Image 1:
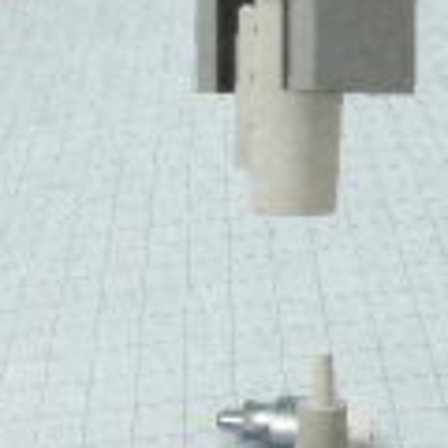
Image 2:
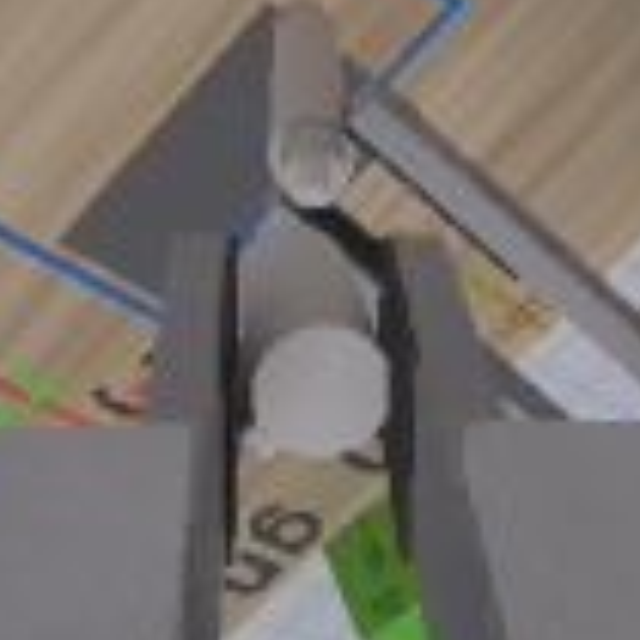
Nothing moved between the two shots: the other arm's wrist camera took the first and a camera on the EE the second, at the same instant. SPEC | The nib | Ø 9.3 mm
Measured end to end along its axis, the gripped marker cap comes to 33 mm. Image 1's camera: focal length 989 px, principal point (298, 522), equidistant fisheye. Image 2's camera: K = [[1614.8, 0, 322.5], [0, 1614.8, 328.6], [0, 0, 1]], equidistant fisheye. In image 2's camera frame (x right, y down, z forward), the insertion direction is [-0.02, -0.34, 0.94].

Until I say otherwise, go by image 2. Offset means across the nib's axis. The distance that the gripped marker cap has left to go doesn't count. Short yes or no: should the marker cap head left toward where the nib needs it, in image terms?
No
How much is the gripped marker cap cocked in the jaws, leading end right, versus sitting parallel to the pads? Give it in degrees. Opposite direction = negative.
-5
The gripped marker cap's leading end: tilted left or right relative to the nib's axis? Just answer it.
left
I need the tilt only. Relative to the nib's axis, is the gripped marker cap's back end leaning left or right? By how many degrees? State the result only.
right, 5 degrees
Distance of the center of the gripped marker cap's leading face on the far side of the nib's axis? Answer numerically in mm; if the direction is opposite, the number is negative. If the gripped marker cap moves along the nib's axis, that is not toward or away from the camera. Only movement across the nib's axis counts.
3.9
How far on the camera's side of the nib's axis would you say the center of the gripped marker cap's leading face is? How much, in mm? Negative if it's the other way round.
-3.9
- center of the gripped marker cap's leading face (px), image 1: (292, 209)
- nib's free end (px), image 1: (323, 352)
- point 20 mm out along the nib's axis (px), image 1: (324, 230)
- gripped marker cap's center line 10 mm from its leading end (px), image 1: (295, 146)
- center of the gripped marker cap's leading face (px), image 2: (291, 281)
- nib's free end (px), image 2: (314, 195)
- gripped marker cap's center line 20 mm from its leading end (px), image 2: (309, 344)
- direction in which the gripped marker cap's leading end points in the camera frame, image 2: [-0.11, -0.36, 0.93]
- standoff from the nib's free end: 23.4 mm
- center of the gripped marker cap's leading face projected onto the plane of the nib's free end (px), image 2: (290, 225)
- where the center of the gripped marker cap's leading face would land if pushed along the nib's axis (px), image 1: (292, 352)
